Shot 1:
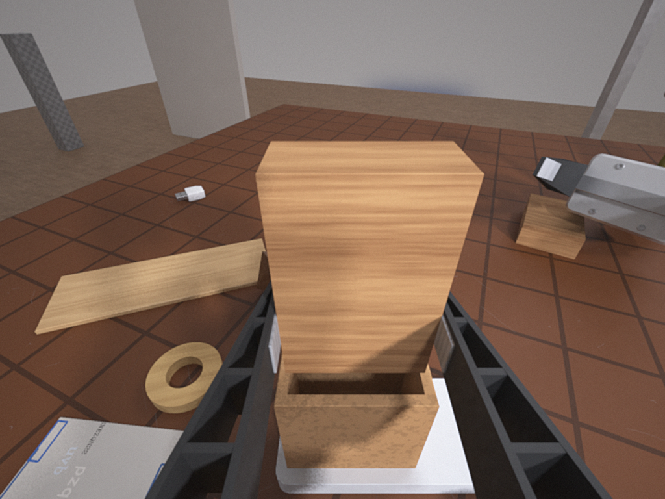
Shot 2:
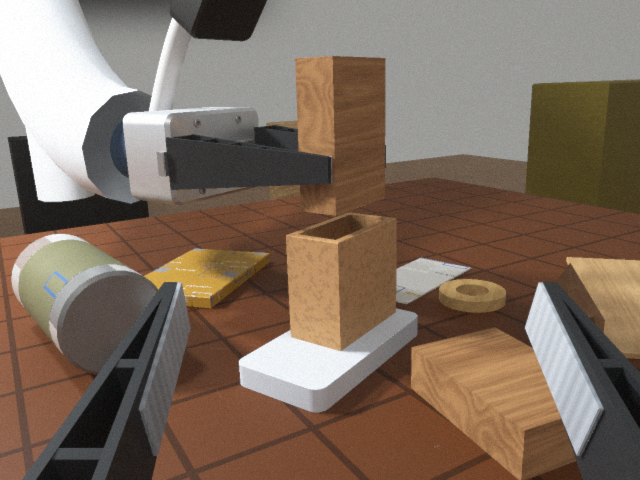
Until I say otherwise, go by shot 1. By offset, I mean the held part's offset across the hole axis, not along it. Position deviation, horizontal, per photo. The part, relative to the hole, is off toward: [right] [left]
Left
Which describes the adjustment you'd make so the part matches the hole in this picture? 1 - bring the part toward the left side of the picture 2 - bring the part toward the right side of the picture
2
